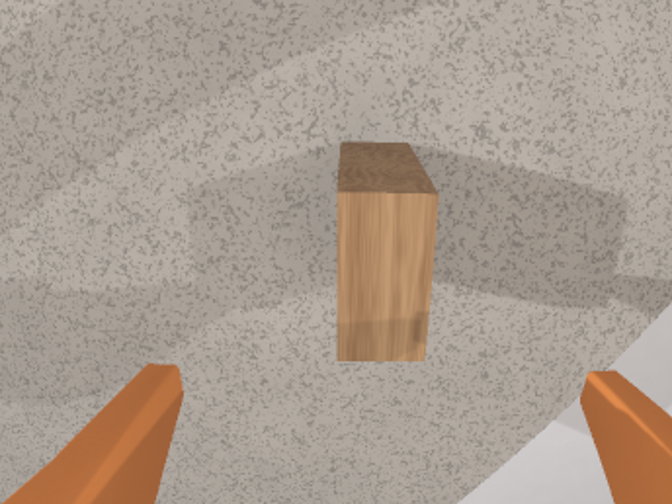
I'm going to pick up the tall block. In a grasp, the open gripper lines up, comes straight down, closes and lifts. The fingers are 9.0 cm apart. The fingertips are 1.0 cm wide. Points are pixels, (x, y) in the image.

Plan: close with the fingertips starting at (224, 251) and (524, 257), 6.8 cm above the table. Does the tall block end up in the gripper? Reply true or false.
true
